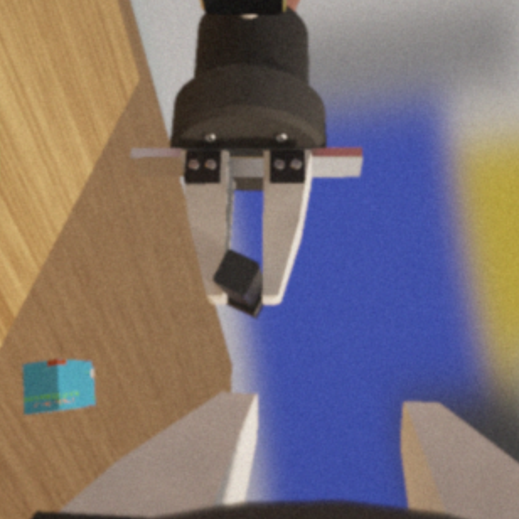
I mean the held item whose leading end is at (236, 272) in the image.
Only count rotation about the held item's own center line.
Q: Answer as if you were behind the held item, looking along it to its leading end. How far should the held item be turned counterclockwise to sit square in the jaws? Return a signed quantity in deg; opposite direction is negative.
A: -26
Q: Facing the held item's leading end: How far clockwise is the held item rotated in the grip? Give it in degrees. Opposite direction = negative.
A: +26
